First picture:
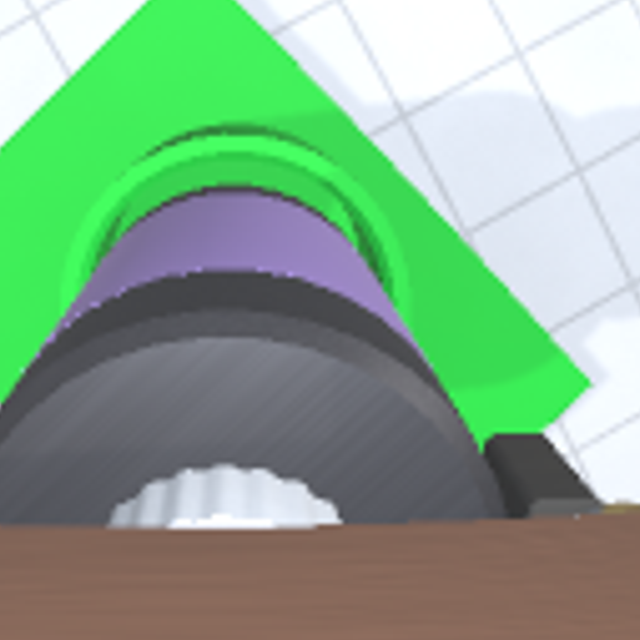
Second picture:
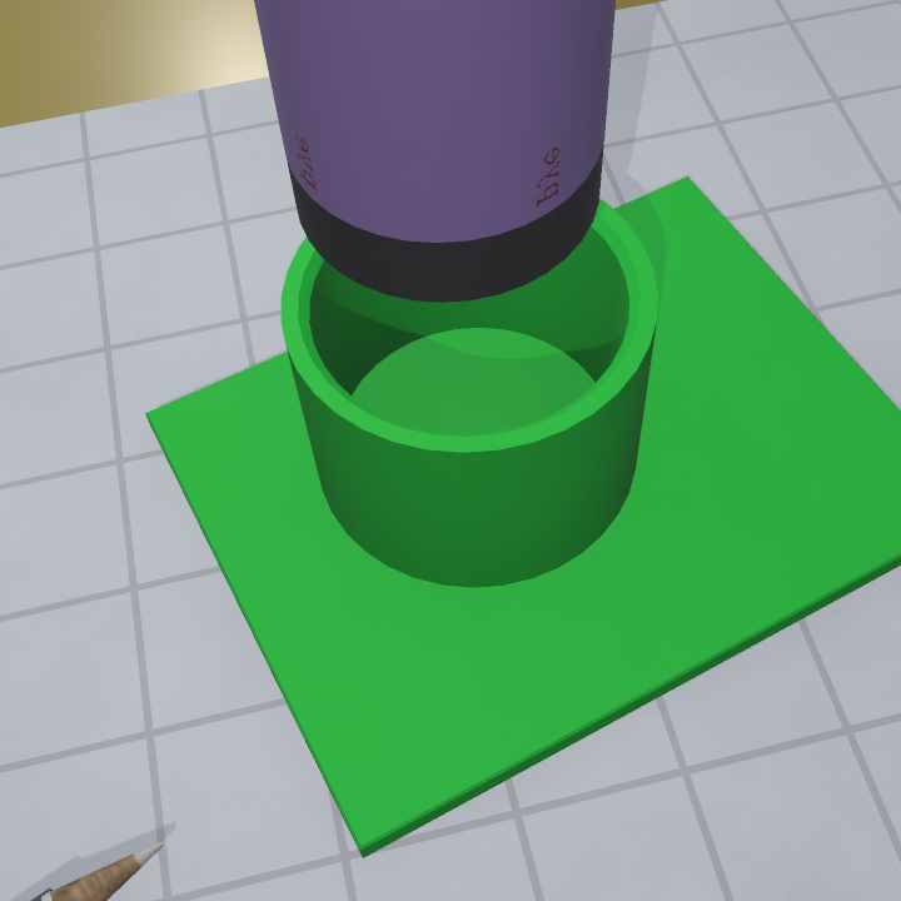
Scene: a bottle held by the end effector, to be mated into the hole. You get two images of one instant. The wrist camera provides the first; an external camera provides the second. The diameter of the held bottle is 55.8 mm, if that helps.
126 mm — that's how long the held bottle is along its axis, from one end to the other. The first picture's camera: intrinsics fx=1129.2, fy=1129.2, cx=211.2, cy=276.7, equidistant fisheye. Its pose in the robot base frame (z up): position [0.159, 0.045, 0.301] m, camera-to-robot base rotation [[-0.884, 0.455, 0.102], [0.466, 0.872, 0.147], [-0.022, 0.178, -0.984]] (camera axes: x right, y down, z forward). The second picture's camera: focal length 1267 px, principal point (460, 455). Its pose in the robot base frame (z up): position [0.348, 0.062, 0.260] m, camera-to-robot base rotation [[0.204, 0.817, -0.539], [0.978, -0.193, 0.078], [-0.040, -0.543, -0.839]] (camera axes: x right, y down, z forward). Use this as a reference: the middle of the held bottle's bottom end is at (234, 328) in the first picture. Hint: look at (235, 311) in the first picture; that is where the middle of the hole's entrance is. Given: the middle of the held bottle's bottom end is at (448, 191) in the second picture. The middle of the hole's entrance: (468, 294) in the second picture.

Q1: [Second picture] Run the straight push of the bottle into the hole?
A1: Yes. It's lined up and straight, so slide it straight in.
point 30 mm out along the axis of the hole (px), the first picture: (235, 344)
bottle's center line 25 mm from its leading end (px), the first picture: (233, 362)
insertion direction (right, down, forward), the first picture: [0.02, -0.18, 0.98]
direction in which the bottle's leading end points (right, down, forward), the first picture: [0.03, -0.18, 0.98]
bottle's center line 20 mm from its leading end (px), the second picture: (443, 108)
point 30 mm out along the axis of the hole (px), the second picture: (462, 188)
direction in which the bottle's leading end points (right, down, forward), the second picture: [0.04, 0.54, 0.84]
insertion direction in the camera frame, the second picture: [0.04, 0.54, 0.84]
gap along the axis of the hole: 2.86 cm
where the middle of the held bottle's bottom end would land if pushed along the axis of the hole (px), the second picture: (454, 292)
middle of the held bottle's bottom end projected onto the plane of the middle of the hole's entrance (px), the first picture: (234, 299)
